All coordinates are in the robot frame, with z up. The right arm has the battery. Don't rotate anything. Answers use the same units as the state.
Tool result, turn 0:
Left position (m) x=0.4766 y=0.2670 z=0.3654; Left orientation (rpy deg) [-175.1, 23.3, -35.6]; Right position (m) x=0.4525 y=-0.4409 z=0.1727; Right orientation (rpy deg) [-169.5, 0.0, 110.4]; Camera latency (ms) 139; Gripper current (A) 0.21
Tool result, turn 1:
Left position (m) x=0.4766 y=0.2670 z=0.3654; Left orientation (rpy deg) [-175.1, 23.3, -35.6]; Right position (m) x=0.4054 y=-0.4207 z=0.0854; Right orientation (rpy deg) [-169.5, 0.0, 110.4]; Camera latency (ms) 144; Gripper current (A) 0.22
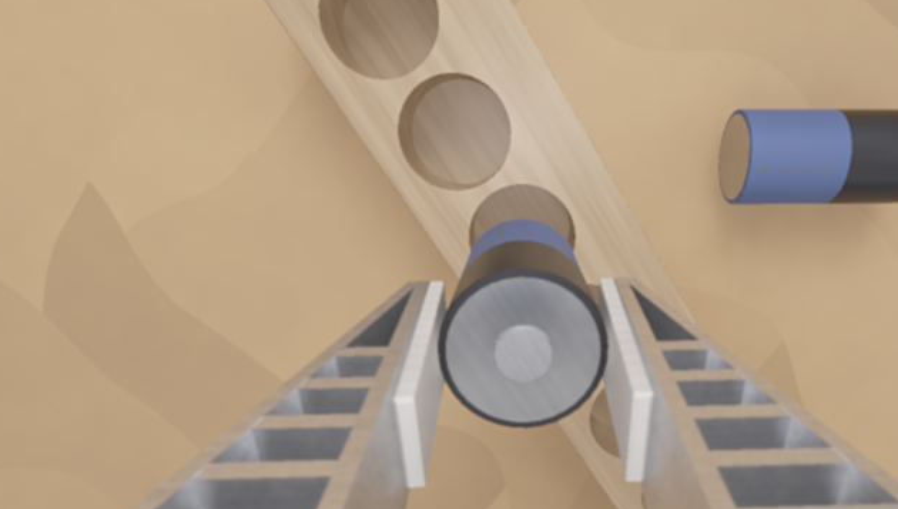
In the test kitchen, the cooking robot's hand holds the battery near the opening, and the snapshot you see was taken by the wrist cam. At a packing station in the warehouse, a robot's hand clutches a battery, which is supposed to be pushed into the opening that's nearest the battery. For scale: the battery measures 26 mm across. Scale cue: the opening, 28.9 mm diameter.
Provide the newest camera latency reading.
144 ms
